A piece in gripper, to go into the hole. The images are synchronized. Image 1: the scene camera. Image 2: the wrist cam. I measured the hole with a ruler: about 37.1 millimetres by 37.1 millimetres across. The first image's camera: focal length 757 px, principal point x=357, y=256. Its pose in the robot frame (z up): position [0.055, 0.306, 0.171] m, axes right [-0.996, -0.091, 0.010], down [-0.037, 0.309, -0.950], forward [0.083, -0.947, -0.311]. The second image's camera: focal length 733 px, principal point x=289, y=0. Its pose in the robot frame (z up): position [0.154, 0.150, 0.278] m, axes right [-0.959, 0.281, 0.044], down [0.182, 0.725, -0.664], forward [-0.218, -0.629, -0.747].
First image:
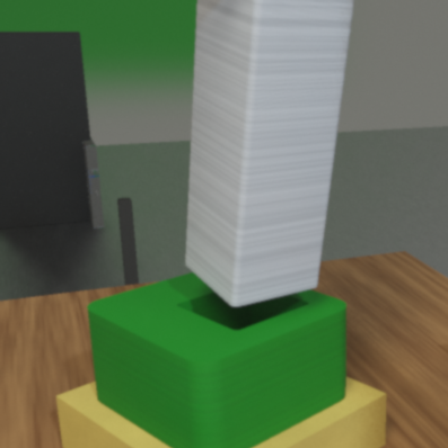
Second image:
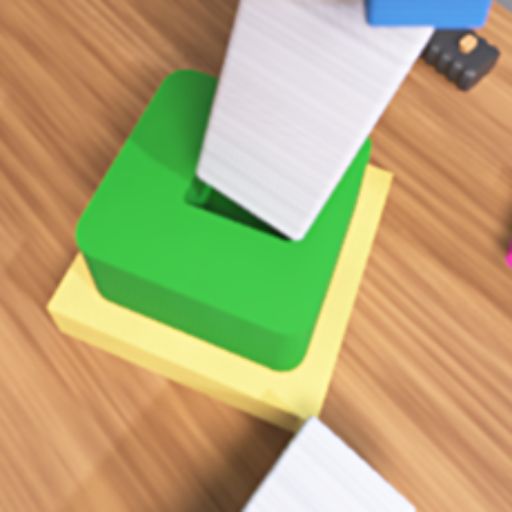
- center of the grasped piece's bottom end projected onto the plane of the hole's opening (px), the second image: x=275, y=181

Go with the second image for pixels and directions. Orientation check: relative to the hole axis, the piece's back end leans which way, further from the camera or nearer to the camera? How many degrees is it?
nearer, 4°
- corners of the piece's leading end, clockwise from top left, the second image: x=257, y=86, x=354, y=146, x=299, y=242, x=193, y=173
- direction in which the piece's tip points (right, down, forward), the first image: [-0.14, 0.90, 0.42]
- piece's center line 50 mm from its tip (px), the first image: x=262, y=147
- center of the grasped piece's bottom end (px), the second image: x=276, y=159
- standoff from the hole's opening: 14 mm

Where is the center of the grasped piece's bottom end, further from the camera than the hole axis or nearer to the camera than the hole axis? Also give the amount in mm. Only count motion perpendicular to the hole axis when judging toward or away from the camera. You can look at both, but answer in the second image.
nearer, 3 mm

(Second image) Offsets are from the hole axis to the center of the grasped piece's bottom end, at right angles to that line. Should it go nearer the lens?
No
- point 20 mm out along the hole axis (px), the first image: x=241, y=255
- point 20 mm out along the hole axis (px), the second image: x=258, y=140
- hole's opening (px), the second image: x=257, y=172

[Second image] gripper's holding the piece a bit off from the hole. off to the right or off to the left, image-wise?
to the right

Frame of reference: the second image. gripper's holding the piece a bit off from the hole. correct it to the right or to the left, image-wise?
to the left
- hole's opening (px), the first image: x=243, y=304

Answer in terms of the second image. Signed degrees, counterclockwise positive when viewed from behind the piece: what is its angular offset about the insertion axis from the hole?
-9

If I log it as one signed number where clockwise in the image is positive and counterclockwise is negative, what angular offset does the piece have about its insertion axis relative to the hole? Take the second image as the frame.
9°
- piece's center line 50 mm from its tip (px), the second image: x=314, y=75

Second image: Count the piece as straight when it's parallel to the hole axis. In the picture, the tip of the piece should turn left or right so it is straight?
right

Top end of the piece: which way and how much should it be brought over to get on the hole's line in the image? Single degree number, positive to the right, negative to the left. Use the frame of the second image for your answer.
-9°
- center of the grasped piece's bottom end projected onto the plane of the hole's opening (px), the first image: x=252, y=309
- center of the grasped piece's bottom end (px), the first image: x=251, y=274
